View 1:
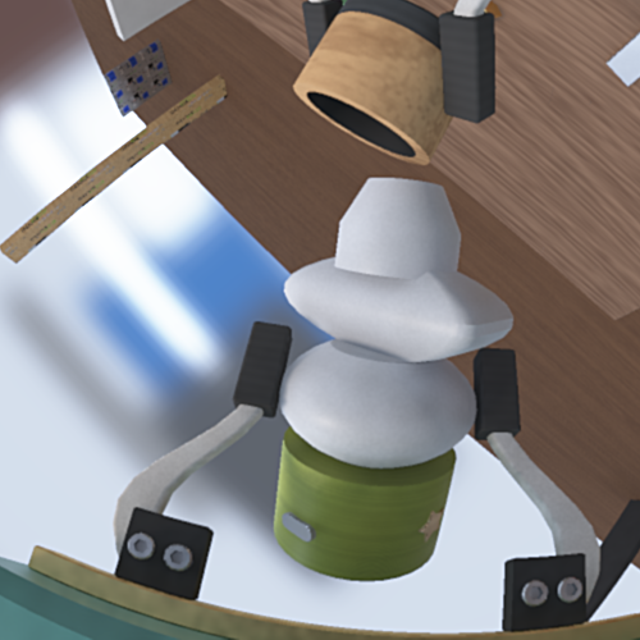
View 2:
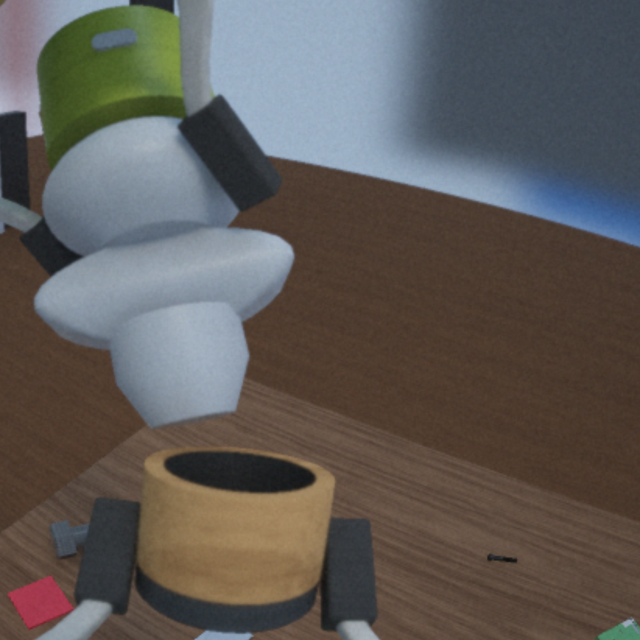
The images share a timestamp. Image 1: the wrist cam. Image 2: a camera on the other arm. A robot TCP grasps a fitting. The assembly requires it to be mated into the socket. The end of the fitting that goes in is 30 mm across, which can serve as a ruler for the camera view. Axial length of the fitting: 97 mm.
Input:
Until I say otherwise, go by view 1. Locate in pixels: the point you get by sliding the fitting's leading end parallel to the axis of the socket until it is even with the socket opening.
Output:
[418, 160]
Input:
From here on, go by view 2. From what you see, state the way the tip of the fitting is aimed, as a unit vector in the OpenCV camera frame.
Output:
[0.20, 0.94, -0.27]
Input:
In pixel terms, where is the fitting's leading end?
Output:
[193, 420]
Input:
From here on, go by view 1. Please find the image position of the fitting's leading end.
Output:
[405, 183]
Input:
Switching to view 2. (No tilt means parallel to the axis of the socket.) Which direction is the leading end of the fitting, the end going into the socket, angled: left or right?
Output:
right
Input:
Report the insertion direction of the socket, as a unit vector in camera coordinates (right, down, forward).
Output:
[-0.09, 1.00, 0.00]
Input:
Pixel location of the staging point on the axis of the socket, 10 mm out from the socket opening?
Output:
[245, 420]
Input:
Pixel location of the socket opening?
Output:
[240, 469]
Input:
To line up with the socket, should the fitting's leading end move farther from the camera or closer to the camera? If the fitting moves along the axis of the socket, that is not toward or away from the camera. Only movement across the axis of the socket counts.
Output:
Closer
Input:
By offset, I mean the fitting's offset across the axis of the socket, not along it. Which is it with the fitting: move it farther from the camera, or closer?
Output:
Move it closer to the camera, 13.2 mm.
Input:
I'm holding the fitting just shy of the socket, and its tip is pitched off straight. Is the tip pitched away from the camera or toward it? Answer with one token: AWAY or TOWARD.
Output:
TOWARD
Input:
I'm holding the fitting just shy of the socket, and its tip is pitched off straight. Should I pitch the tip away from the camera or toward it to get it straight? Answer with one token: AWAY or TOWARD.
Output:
AWAY
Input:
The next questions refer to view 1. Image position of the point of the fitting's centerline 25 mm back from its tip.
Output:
[393, 284]
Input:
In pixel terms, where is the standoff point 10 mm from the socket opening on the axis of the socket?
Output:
[340, 160]
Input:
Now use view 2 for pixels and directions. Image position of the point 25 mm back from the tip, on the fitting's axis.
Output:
[170, 312]
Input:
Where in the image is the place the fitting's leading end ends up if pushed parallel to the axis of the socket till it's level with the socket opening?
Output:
[190, 449]
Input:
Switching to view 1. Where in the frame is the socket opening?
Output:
[360, 125]
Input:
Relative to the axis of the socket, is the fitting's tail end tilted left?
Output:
No
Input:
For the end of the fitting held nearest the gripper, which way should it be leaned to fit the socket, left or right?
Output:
left
